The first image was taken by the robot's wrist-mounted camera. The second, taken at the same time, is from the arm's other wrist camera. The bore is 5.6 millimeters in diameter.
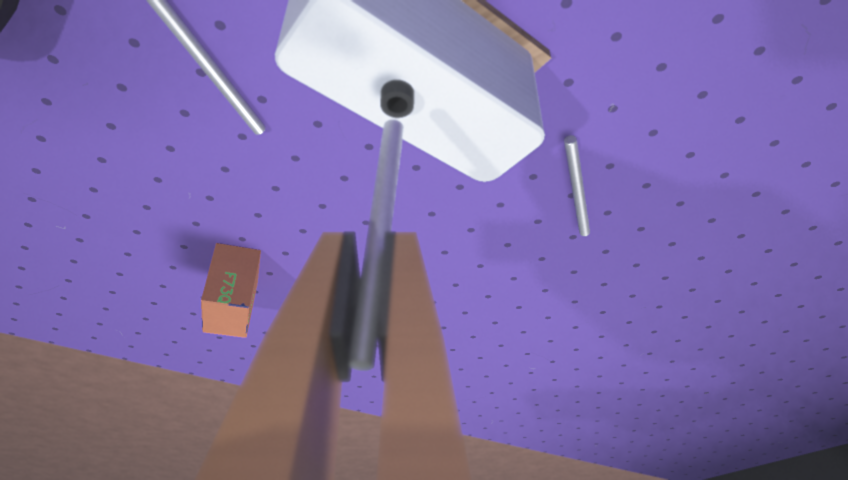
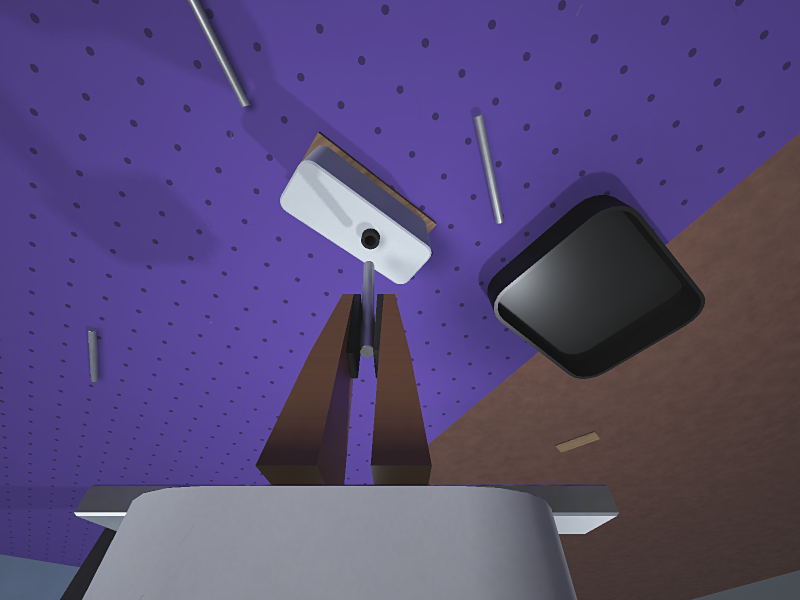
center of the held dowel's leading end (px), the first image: (393, 125)
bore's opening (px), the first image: (397, 105)
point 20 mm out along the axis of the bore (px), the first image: (394, 159)
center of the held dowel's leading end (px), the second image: (368, 265)
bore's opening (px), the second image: (370, 240)
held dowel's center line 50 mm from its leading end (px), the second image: (367, 329)
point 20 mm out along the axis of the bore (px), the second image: (367, 259)
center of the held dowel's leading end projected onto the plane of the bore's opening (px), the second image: (370, 251)
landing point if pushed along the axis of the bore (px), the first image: (395, 87)

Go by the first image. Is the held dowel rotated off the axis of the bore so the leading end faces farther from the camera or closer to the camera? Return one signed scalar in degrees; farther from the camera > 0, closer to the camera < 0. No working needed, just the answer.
-3

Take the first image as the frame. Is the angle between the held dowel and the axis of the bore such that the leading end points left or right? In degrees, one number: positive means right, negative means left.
+3

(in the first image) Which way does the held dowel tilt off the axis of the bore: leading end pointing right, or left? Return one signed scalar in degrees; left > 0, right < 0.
-3

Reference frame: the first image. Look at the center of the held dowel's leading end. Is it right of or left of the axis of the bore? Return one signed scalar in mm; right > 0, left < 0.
-0.5

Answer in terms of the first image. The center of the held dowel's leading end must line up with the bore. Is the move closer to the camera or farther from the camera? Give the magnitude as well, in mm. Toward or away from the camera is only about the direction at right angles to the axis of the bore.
farther, 5.9 mm

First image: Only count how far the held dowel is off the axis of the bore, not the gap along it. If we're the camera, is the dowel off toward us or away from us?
toward us

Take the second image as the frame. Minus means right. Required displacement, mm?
1.1 mm

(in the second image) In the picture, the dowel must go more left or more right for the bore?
More left
